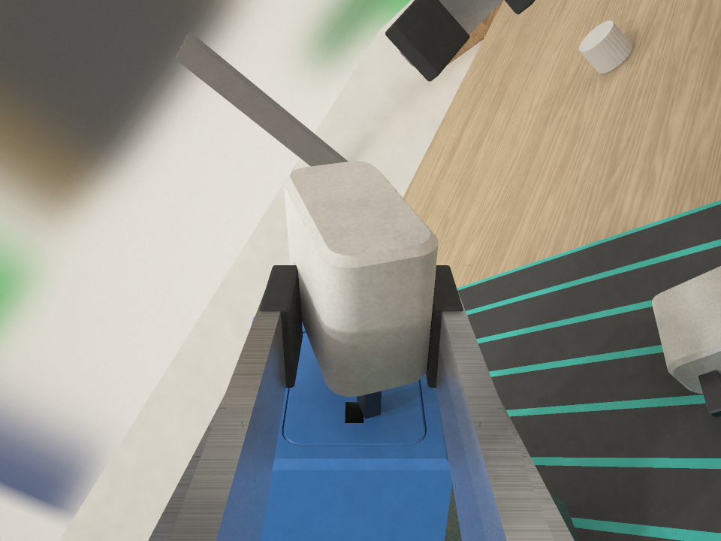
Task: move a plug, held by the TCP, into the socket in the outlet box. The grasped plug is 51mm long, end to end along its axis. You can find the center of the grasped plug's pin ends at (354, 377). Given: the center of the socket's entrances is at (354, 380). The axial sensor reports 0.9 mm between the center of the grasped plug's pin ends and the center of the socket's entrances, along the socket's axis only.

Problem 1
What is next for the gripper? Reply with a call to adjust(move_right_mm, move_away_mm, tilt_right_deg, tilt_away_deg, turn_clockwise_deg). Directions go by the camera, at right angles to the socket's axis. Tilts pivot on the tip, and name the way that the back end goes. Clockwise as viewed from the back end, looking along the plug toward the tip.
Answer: adjust(0.0, 0.0, 0, 1, 18)
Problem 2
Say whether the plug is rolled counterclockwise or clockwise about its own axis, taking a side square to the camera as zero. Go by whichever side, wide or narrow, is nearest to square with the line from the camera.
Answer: Counterclockwise
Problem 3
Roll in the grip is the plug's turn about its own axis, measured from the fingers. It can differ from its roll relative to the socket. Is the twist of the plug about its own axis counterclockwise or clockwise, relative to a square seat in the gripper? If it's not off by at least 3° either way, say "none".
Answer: Counterclockwise
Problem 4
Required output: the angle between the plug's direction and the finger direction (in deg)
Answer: 83°
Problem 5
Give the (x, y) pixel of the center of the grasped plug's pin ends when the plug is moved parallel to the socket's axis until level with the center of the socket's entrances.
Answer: (354, 380)
